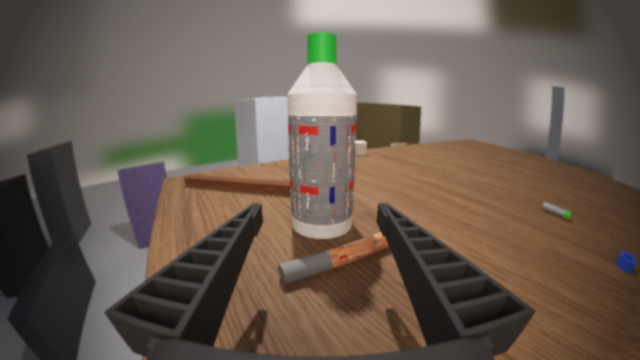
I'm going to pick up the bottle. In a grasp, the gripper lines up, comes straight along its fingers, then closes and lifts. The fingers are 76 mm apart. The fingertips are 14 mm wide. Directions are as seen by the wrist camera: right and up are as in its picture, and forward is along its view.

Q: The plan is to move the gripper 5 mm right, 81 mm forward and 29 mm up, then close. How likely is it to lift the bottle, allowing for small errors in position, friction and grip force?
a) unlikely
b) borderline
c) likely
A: b

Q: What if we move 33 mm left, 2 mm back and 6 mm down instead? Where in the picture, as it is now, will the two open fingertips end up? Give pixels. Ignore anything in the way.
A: (217, 219) and (328, 222)

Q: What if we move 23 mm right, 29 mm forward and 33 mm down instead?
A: (300, 249) and (394, 247)
